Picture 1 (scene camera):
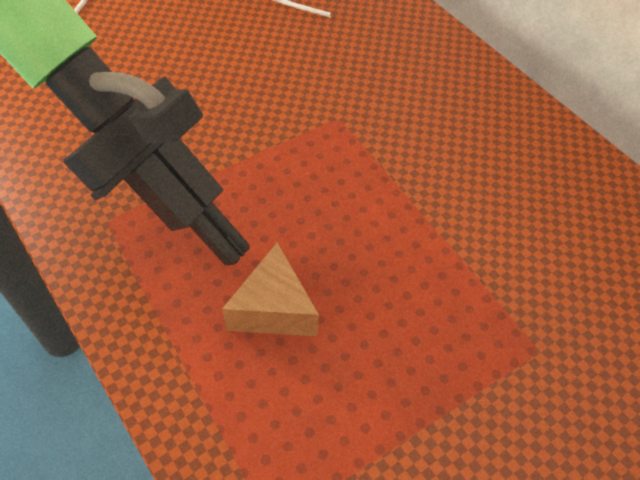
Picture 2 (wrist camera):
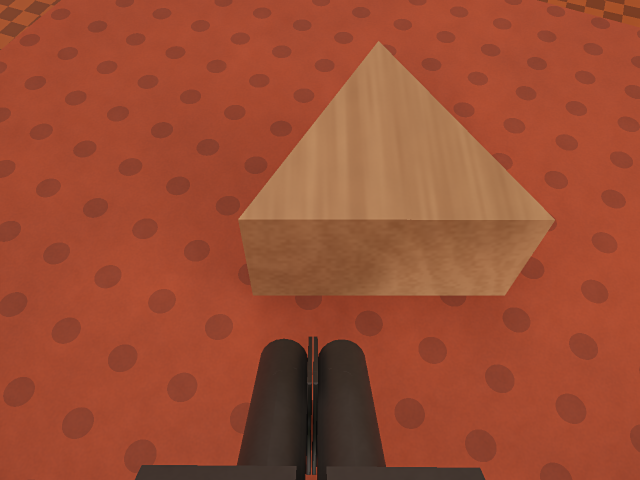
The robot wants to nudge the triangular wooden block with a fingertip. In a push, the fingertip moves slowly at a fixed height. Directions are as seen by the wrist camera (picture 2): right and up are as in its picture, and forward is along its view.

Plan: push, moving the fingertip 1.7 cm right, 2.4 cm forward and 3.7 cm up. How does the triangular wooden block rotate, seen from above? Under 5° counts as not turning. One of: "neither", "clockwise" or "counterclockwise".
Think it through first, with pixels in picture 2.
The push goes from (312, 376) to (372, 228).
In picture 2, it goes mostly up.
The center of mass is at (381, 196). Projected to the push's height, it's at (379, 206).
The push's line passes through the center of mass.
Pushing up, through the center of mass, slides it with almost no turn.
Answer: neither

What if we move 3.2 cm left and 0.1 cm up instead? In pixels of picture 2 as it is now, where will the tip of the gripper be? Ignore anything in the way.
(180, 373)

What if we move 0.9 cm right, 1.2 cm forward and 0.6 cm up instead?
(345, 341)

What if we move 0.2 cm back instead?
(313, 379)

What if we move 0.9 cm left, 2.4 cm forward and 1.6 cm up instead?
(283, 298)

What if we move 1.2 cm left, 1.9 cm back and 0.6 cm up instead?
(255, 369)

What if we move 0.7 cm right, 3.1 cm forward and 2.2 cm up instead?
(336, 277)
